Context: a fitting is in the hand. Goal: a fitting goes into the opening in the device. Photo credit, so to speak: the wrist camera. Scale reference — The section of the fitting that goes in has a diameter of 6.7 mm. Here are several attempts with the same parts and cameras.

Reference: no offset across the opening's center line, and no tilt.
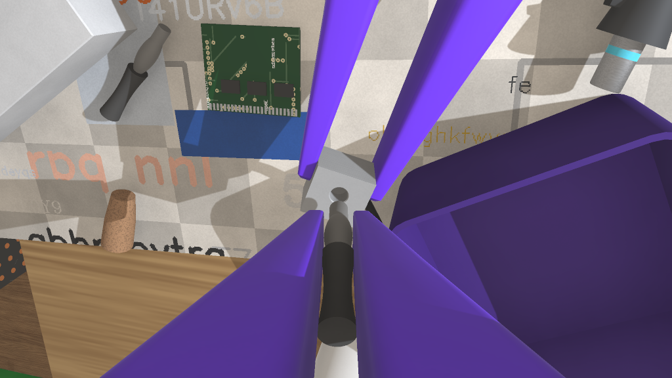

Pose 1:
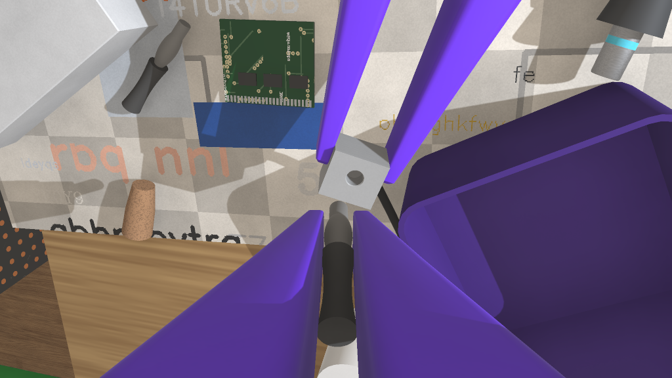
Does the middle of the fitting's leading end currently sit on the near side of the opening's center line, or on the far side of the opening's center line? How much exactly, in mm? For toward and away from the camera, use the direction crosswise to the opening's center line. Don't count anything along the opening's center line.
0 mm
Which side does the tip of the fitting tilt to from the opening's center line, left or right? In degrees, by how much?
0°
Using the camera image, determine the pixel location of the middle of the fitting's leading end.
[338, 208]
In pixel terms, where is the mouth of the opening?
[354, 178]

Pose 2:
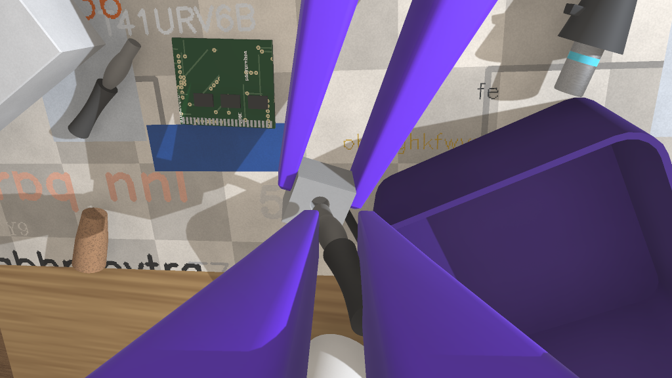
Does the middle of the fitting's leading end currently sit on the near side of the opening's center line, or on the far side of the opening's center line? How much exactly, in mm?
near side, 3 mm
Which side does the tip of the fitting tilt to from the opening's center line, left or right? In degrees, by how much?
left, 11°
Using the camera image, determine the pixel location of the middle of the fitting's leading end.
[320, 211]
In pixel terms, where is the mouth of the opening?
[319, 204]

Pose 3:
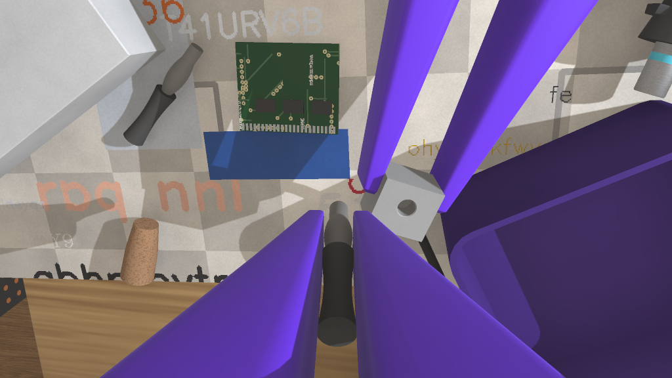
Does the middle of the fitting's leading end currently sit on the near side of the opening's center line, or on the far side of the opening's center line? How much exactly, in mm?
near side, 8 mm
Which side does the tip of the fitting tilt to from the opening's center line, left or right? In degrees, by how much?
right, 6°
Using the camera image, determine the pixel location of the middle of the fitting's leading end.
[338, 208]
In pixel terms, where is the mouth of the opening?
[406, 208]

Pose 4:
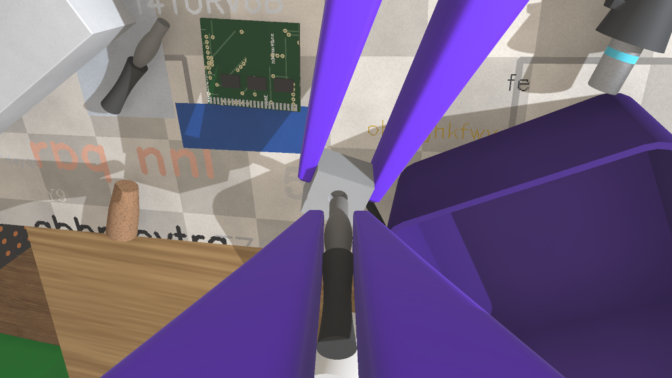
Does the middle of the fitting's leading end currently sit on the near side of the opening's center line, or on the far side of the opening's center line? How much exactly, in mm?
near side, 7 mm
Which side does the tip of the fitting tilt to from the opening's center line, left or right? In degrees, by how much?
0°
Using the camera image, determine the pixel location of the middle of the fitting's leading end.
[338, 202]
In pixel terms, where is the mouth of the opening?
[338, 198]

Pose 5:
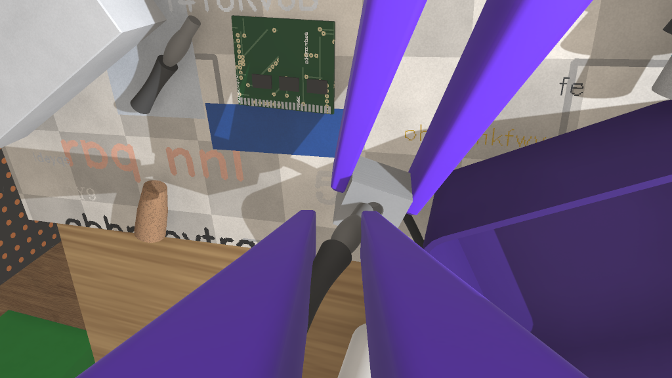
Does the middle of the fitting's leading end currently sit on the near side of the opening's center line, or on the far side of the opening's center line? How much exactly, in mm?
near side, 1 mm
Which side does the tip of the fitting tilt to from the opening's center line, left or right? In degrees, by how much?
right, 18°
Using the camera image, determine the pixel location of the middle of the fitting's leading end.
[365, 210]
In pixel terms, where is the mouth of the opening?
[373, 210]
